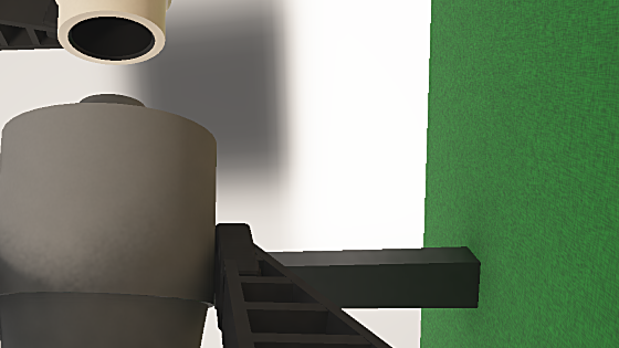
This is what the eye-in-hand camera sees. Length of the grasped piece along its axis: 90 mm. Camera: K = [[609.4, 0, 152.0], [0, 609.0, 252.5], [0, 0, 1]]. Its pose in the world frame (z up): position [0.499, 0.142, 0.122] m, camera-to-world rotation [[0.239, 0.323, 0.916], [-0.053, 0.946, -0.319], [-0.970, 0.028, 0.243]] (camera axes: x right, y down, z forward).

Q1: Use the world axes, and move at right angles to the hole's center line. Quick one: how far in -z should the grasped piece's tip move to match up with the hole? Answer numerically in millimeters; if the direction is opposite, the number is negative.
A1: -0.5
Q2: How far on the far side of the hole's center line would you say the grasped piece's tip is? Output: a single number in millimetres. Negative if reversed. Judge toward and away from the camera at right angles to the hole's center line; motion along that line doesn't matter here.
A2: 0.4
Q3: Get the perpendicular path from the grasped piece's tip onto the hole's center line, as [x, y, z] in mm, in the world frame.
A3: [-0.5, 0.1, 0.5]
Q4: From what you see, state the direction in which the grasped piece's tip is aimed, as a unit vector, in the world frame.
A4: [-0.16, -0.99, -0.02]
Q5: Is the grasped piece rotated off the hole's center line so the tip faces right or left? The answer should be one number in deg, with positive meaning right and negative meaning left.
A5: 1
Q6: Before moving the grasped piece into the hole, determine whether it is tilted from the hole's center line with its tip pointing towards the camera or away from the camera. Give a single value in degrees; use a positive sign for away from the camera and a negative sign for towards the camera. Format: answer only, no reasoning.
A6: 0
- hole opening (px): x=111, y=40
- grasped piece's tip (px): x=112, y=107
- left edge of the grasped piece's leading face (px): x=78, y=105
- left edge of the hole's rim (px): x=71, y=37
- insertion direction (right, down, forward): [0.02, -0.99, 0.16]
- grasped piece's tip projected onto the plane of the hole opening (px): x=114, y=41
